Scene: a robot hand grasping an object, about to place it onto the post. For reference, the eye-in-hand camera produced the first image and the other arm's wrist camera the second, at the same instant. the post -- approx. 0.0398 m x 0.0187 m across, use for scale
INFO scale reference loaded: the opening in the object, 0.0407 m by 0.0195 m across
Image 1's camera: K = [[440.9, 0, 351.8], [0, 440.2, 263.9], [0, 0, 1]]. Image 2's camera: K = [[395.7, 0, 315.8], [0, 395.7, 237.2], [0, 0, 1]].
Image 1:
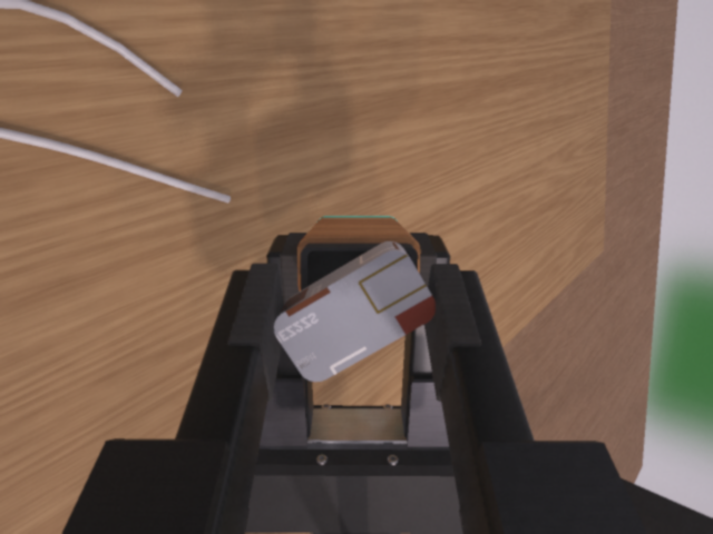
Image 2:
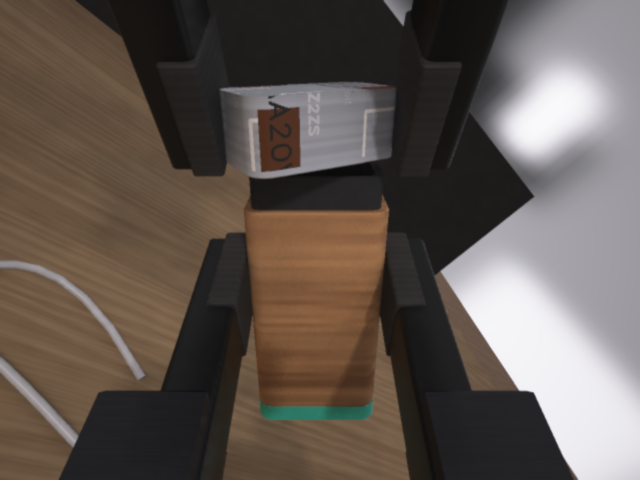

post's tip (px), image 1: (359, 274)
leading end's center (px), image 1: (354, 300)
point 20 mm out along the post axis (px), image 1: (359, 289)
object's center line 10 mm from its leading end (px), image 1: (354, 309)
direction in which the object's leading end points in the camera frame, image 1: [0.01, -0.19, 0.98]
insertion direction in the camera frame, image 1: [0.01, -0.19, 0.98]
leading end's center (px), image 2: (311, 158)
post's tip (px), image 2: (316, 168)
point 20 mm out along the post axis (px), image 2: (316, 100)
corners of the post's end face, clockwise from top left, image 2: (256, 160), (376, 160), (385, 177), (247, 177)
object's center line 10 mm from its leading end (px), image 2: (310, 122)
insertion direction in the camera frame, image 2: [0.00, 0.90, 0.43]
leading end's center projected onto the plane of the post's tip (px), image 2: (311, 175)
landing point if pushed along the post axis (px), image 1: (354, 296)
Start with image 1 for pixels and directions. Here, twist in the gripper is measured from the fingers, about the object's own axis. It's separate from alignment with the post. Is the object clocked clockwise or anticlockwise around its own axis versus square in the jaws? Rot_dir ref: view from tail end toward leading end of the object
anticlockwise
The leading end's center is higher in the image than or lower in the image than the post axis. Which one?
lower
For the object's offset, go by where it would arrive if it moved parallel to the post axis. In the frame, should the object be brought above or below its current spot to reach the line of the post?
Above
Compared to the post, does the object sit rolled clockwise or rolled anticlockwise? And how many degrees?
31° anticlockwise
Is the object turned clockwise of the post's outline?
No.
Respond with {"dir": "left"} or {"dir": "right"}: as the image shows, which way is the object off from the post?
{"dir": "left"}
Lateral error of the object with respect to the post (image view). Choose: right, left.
Left
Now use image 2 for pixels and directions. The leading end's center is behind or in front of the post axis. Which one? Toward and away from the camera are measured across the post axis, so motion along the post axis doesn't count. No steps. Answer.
in front
